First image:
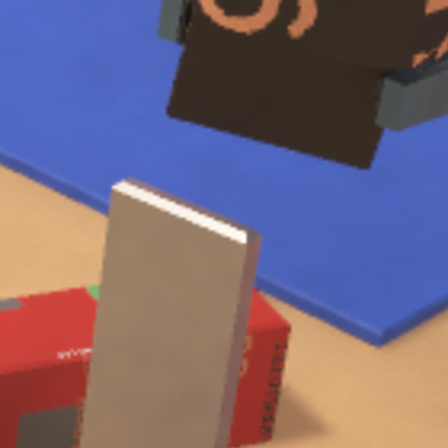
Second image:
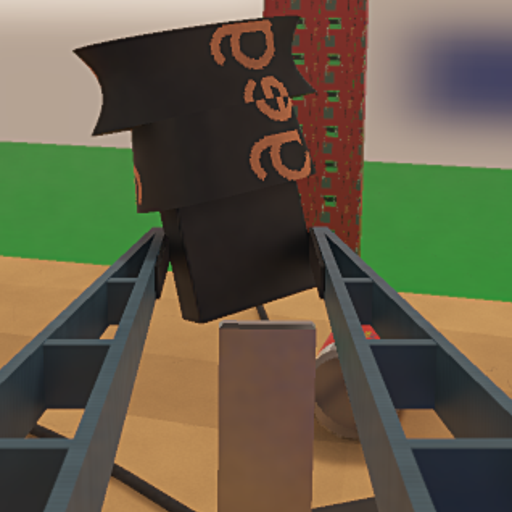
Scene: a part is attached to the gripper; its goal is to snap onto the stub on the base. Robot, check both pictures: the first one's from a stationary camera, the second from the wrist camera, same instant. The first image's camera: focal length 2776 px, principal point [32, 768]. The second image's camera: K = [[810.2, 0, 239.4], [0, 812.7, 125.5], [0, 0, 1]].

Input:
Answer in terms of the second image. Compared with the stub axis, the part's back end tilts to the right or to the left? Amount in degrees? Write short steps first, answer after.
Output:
Leading end at [252, 303]
30 mm back along its center line: [213, 125]
If it were straight, that would be at [254, 123]
The difference has a component of 42.1 px to the left
At about 6.11 px/mm, that's 42.1 / 6.11 = 6.9 mm
Its back end leans asin(6.9 / 30) = 13° that way, so its leading end points to the right
Final answer: left, 13°
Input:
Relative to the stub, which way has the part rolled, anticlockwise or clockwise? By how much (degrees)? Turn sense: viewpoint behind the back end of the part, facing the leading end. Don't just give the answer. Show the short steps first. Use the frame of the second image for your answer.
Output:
Across its leading end, its midline runs from [191, 322] to [308, 284]
Matched to the stub, that would run from [186, 317] to [318, 288]
So it's rolled about 27° anticlockwise
Final answer: anticlockwise, 27°
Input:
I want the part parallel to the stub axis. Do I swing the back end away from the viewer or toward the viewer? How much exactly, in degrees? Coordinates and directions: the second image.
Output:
toward, 10°
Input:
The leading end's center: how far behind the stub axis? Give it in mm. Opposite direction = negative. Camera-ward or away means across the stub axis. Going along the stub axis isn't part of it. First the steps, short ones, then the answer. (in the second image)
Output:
The second image: leading end at [252, 303], stub at [267, 322]
The first image: leading end at [271, 121], stub at [187, 204]
Let g be the gap along the axis, d the offset away from the second image's camera, and s the offset to the right in the second image
s ≈ -2.7 mm
In the second image it looks 3.0 mm out along the axis: 0.93 g + 0.37 d = 3.0
In the first image it looks 9.8 mm out along the axis: 0.89 g - 0.38 d + 0.24 s = 9.8
Solving: g = 7.3 mm, d = -10.3 mm
Final answer: -10.3
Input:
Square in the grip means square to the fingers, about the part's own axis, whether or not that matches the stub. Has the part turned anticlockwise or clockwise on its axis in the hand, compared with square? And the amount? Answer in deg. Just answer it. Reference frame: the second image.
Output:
anticlockwise, 26°
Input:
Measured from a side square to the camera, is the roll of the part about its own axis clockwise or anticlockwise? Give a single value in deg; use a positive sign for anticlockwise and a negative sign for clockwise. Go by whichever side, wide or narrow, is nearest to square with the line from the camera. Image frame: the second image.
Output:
+25
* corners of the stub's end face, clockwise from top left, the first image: [122, 181], [130, 177], [253, 228], [245, 233]
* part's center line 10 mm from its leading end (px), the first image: [295, 47]
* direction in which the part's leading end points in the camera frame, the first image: [-0.17, 0.57, 0.80]
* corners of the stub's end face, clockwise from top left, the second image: [223, 320], [311, 320], [311, 324], [223, 323]
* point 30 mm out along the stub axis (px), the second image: [270, 157]
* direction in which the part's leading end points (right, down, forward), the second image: [0.21, 0.98, -0.03]
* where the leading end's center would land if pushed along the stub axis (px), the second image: [251, 345]
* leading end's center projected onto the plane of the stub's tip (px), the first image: [261, 184]
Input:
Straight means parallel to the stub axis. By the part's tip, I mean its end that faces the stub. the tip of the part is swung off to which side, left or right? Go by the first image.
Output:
left
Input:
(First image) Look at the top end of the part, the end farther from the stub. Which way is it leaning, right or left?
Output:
Right
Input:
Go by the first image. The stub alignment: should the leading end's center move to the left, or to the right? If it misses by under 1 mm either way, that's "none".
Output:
left
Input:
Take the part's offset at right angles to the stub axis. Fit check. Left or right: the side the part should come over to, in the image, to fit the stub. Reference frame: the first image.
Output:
Left
